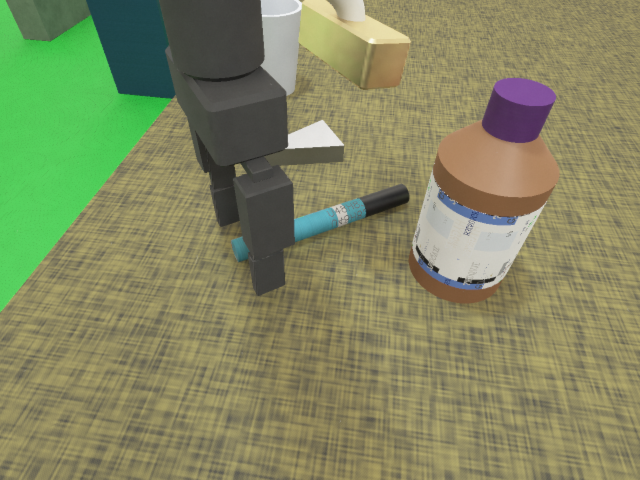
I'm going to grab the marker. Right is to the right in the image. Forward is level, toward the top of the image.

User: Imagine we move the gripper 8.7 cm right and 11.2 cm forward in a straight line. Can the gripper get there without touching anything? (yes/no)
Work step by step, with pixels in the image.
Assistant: Path of the gripper's tip: (248, 250) to (363, 157)
Height above the table: 0.7 cm to 0.7 cm
After 6.0 cm, a finger hits the marker at (333, 225).
Answer: no
